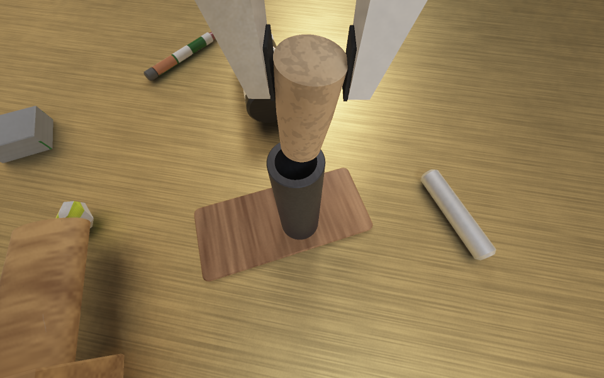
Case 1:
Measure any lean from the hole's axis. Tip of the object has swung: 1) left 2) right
1
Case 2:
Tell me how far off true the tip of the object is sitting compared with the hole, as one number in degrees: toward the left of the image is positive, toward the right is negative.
5°
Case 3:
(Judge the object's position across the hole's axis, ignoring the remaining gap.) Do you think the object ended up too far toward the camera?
Yes
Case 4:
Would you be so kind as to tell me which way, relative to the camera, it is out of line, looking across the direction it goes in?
Toward the camera
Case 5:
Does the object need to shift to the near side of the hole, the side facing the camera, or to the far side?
far
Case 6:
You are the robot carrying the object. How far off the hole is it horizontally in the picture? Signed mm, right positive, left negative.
+2 mm
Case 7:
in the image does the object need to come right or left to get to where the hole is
left
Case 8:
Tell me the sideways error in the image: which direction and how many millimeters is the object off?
Right, 2 mm
